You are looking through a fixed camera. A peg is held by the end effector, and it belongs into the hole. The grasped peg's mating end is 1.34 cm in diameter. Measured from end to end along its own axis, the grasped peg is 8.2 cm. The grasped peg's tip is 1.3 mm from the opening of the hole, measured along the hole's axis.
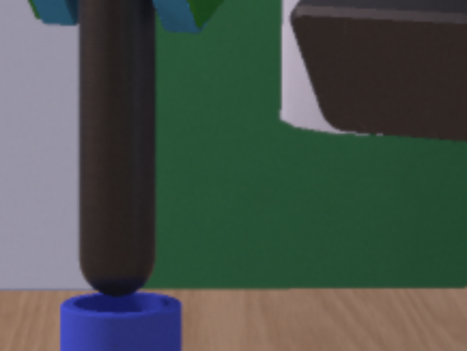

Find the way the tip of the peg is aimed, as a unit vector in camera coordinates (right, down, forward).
[-0.01, 0.99, 0.12]

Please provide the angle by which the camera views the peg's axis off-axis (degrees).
78.5 degrees

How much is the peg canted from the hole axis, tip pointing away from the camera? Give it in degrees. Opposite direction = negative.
0.1

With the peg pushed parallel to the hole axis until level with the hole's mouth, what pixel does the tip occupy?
x=117, y=302

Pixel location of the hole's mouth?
x=121, y=303

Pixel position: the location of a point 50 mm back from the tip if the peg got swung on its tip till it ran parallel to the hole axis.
x=116, y=9

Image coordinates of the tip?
x=117, y=295
